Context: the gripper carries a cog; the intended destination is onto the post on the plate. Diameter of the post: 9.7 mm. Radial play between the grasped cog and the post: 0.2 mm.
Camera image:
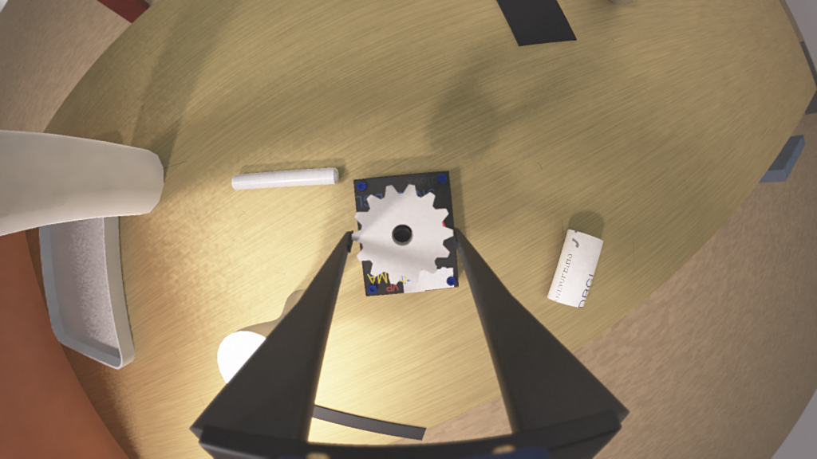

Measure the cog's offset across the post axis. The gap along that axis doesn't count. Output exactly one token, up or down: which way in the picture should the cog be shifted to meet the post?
down
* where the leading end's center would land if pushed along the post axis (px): x=402, y=232
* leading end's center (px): x=402, y=232

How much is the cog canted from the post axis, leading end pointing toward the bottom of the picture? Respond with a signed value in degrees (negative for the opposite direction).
-0.3

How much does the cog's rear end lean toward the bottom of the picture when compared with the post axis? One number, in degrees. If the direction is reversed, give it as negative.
0.3
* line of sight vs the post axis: 4.7 degrees
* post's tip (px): x=402, y=236

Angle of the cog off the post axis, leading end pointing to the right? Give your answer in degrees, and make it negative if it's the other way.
0.0
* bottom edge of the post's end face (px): x=402, y=244
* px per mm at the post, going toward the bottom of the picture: 1.9
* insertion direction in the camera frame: [-0.02, -0.06, 1.00]

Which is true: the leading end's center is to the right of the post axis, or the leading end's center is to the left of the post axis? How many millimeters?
0.0 mm

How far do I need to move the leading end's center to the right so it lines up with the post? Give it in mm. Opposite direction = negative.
0.0

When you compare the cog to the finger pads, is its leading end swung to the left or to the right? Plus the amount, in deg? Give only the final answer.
0.0 degrees
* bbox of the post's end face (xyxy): [394, 229, 409, 244]
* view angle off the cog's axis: 4.2 degrees
